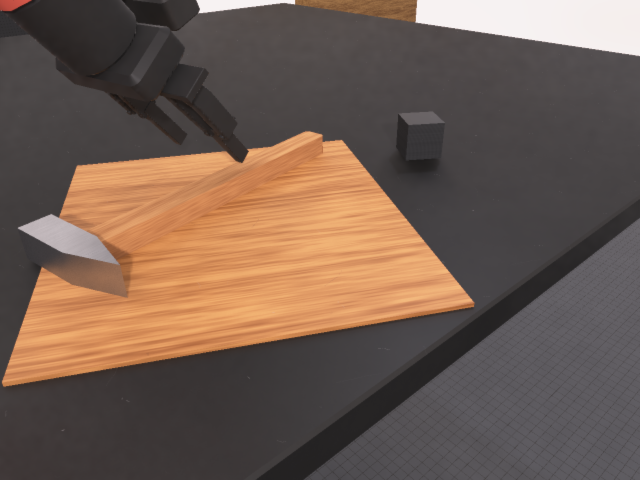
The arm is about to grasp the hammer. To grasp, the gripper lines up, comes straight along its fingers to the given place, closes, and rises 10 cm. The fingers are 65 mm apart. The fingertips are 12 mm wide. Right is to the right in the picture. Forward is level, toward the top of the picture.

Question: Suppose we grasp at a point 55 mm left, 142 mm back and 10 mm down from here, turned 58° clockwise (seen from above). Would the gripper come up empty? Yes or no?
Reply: Yes
